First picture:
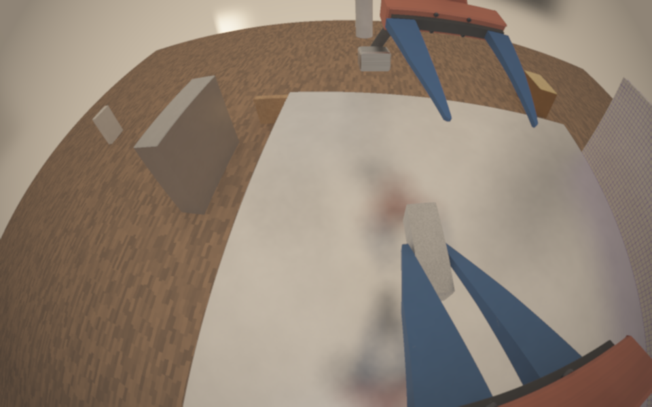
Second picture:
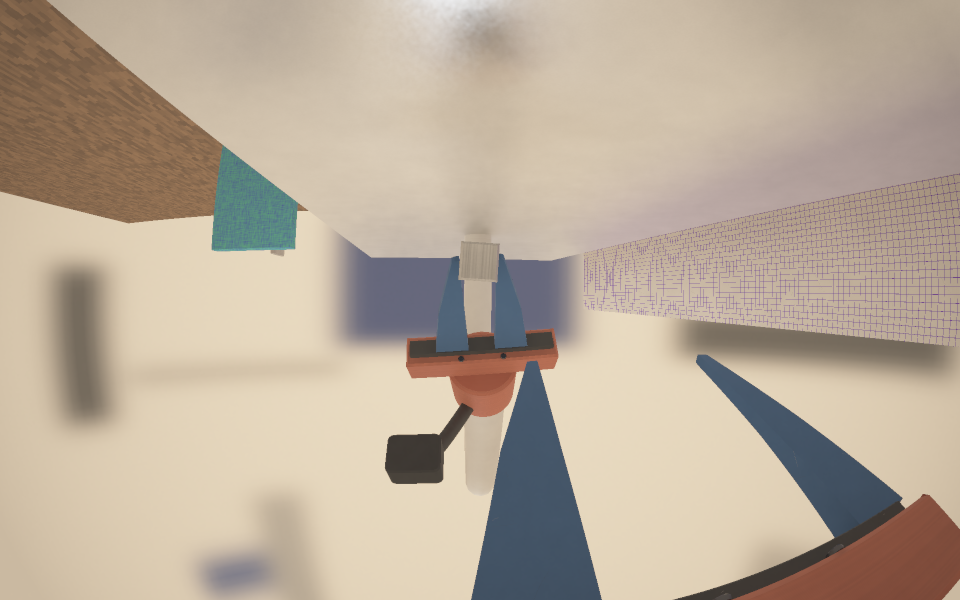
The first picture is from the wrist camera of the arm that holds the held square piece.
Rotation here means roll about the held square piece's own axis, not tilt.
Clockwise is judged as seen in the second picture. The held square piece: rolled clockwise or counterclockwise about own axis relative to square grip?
clockwise

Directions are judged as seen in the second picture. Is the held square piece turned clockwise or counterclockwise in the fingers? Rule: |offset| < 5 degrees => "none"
clockwise

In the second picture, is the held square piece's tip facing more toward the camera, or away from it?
toward
